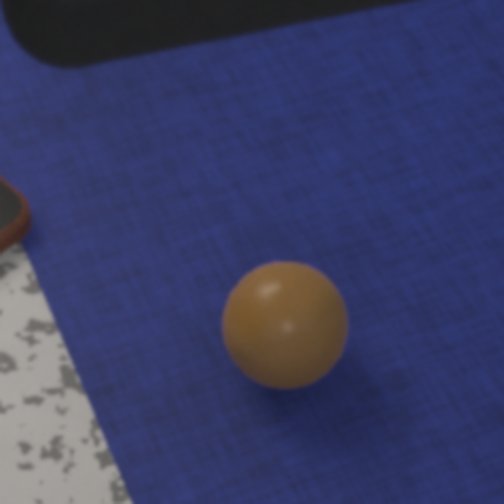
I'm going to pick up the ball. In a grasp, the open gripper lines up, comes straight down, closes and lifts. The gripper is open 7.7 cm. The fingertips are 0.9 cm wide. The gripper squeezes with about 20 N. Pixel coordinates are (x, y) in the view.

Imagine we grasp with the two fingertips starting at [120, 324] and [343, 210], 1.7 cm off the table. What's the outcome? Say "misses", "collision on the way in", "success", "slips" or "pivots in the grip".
misses
